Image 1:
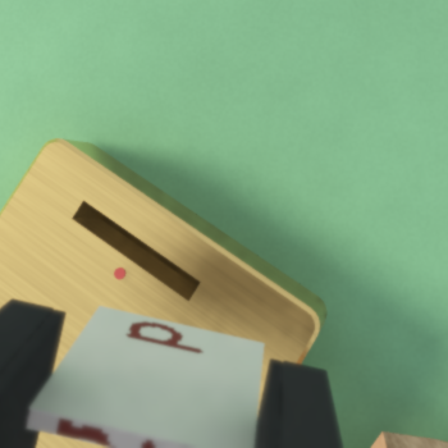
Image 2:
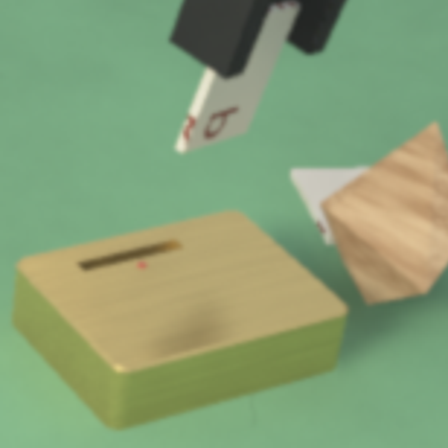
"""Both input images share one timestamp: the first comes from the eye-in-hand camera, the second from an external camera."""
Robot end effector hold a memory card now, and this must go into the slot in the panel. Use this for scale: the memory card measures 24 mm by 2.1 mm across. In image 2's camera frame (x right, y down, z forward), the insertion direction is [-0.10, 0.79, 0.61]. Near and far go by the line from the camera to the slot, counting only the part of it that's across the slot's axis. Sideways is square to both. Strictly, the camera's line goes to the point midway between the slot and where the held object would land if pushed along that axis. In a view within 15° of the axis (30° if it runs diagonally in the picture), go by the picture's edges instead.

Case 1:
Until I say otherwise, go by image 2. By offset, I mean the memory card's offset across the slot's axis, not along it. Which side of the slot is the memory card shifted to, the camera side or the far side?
The far side, 10.3 mm.

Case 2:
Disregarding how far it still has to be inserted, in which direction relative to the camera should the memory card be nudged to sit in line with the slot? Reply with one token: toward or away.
toward

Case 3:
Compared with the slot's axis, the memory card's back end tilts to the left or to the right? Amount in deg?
Right, 13 deg

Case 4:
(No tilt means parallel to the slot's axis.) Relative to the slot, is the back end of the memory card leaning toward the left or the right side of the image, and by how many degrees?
Toward the right side, 13 degrees

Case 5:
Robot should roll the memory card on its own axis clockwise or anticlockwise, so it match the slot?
clockwise

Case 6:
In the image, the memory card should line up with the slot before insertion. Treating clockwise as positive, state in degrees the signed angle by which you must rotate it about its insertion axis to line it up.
+19°

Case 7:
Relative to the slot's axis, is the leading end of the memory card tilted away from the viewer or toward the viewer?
Toward

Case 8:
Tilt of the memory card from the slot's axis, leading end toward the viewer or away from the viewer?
Toward
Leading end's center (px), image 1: (180, 331)
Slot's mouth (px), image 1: (135, 249)
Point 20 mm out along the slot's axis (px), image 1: (95, 259)
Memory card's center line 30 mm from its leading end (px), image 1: (141, 435)
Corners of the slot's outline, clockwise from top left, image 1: (83, 200), (200, 282), (188, 301), (71, 218)
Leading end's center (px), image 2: (211, 140)
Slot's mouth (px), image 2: (130, 255)
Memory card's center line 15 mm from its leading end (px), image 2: (235, 81)
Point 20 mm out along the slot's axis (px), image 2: (140, 175)
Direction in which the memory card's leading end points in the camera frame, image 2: [-0.32, 0.76, 0.57]
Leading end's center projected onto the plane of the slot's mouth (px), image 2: (196, 239)
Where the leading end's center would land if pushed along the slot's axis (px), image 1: (216, 306)

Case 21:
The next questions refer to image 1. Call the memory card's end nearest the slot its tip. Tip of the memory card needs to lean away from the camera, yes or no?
No

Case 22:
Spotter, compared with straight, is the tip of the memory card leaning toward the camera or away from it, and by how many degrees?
Away from the camera, 2°
